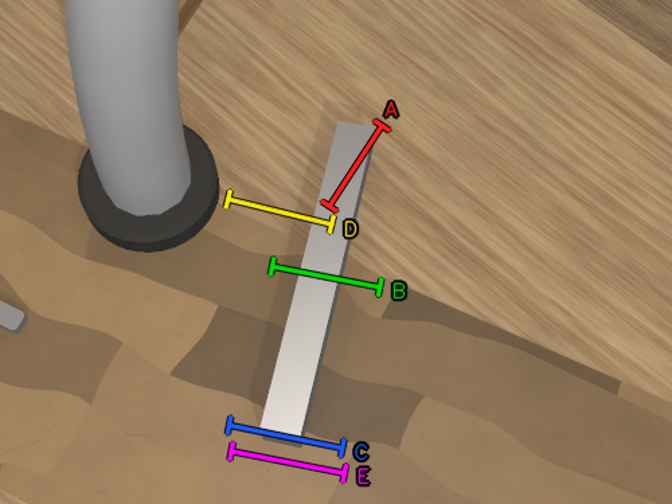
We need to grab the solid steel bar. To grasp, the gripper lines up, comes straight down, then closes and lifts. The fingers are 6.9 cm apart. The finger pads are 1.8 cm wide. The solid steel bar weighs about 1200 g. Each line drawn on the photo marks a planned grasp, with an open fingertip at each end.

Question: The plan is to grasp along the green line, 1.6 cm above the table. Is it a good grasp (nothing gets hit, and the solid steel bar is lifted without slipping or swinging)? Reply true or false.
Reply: true
